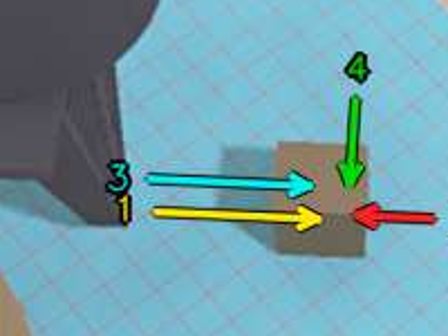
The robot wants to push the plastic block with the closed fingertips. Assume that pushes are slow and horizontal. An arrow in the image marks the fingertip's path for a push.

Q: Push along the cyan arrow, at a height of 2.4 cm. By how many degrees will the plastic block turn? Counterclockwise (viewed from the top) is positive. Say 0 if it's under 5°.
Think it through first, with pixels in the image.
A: The push goes from (149, 178) to (309, 186).
In the image, it goes mostly right.
The center of mass is at (322, 200). Projected to the push's height, it's at (321, 186).
The push's line passes through the center of mass.
Pushing right, through the center of mass, slides it with almost no turn.
Answer: 0
